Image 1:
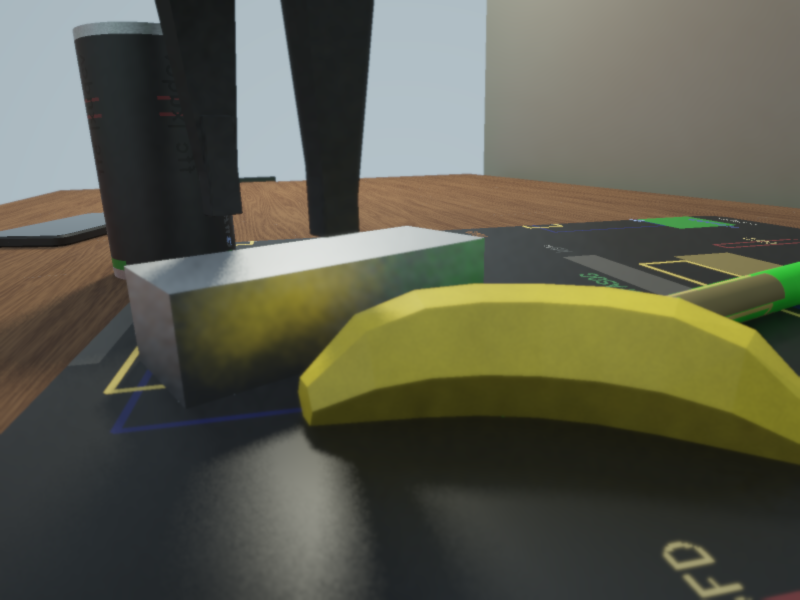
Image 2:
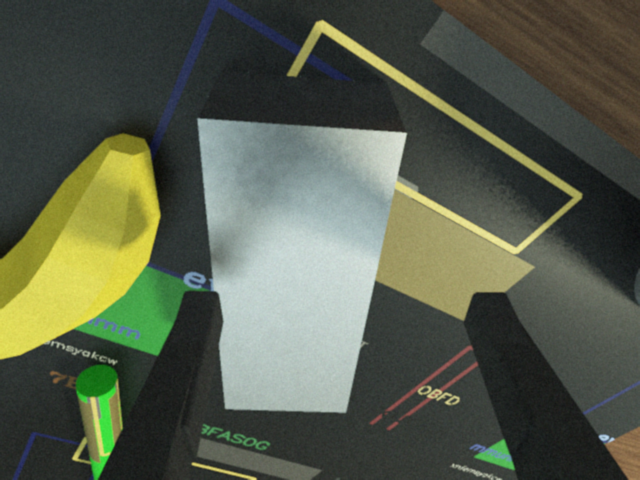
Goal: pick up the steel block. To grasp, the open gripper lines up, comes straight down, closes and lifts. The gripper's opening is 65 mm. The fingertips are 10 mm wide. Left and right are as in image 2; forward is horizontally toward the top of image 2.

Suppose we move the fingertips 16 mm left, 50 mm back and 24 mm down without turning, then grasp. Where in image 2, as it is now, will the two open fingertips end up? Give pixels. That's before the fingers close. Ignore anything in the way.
[208, 351] and [381, 351]

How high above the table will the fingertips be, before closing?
16 mm

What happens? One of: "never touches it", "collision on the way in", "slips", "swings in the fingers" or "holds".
swings in the fingers

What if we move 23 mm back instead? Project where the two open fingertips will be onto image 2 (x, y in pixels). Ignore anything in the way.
[232, 360] and [451, 360]

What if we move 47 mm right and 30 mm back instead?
[390, 372] and [599, 372]
